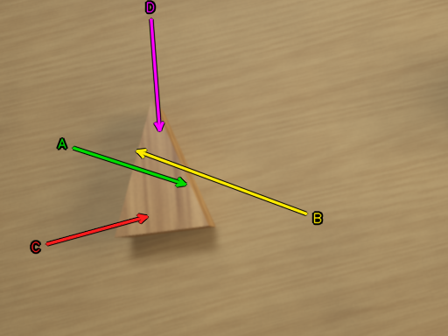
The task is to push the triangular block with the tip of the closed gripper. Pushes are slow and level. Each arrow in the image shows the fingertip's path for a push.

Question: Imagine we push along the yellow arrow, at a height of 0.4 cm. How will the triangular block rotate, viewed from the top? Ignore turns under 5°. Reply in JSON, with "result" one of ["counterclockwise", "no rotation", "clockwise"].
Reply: {"result": "counterclockwise"}
